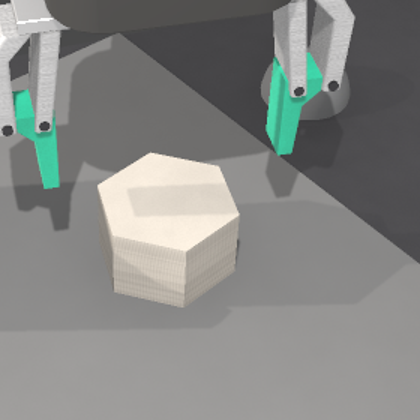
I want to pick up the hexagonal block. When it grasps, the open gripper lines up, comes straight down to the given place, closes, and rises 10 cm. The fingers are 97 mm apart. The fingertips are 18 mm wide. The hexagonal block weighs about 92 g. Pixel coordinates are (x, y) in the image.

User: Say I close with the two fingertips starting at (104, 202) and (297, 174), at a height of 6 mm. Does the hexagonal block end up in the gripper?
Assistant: No.
